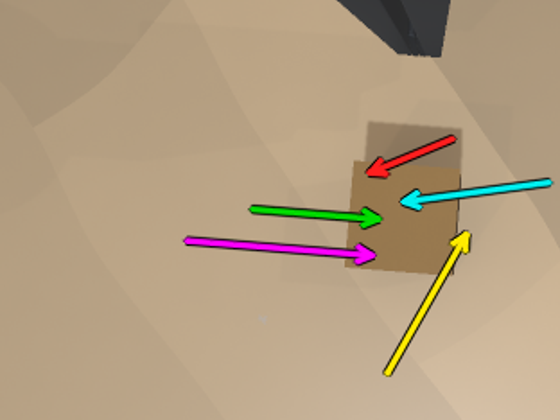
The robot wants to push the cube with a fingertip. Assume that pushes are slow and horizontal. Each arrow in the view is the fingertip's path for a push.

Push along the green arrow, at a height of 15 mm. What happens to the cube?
It slides along with almost no turn.
